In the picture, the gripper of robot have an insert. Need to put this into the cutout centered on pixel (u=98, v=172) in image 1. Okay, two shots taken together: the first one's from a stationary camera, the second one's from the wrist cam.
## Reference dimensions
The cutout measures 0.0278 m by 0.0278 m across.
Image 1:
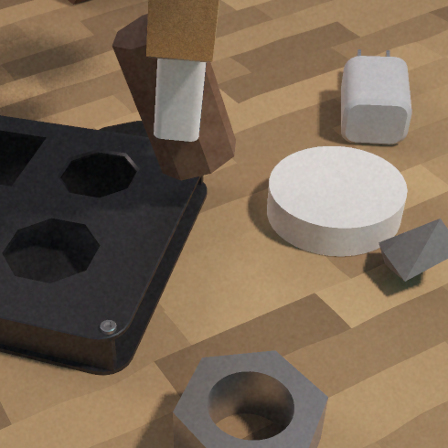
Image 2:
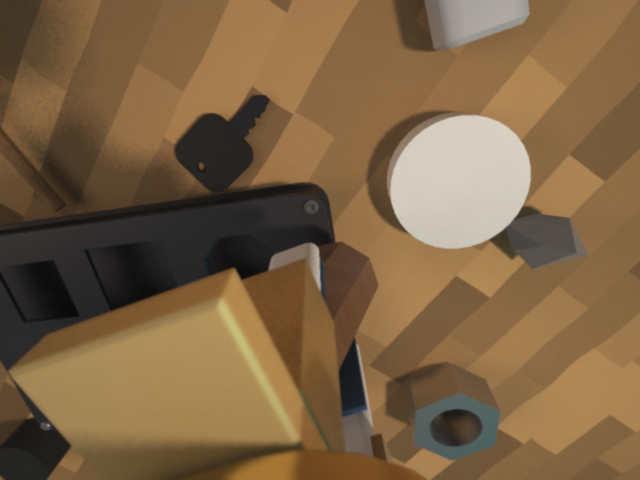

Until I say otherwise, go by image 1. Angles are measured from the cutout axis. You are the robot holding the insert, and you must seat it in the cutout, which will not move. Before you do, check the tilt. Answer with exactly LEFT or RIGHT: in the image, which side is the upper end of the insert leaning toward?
LEFT
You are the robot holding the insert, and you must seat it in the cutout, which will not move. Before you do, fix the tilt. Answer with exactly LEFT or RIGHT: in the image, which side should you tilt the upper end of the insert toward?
RIGHT
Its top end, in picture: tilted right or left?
left
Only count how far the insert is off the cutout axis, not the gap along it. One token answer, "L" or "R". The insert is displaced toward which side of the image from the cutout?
R
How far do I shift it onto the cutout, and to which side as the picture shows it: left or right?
38.1 mm to the left
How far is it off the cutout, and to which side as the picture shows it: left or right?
38.1 mm to the right
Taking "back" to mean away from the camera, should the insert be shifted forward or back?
back
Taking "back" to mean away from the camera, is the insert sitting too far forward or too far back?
too far forward
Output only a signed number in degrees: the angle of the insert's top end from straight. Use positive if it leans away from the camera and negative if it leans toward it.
7
